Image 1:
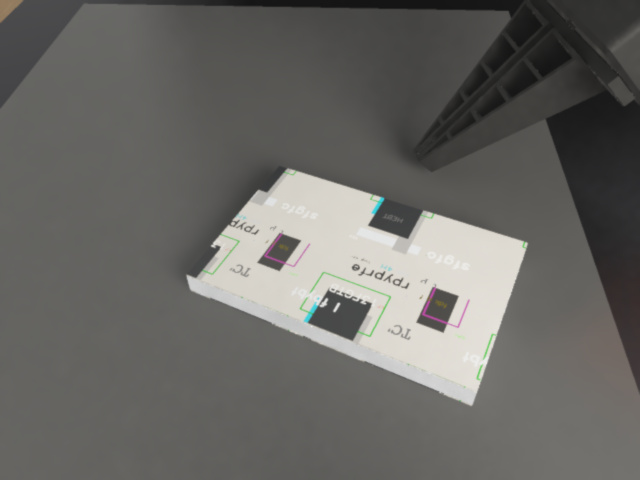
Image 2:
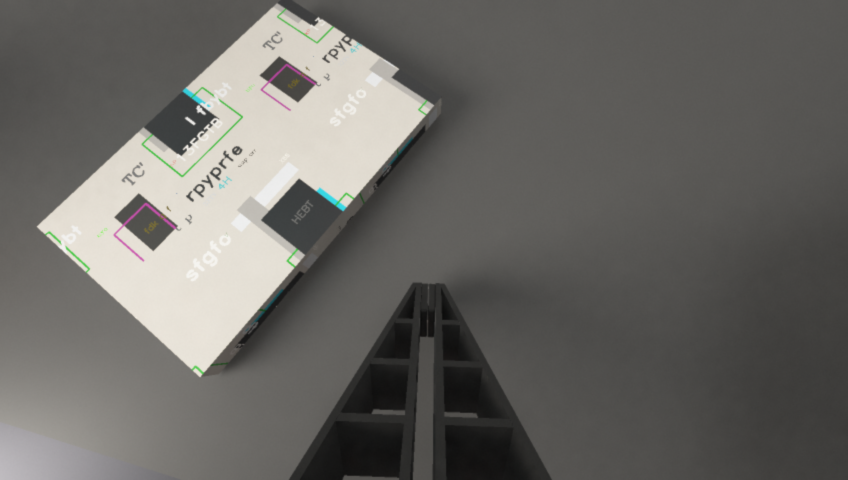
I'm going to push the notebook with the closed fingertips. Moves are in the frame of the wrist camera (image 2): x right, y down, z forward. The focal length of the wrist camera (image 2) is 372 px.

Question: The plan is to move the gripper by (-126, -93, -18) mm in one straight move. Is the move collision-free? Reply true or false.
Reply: true
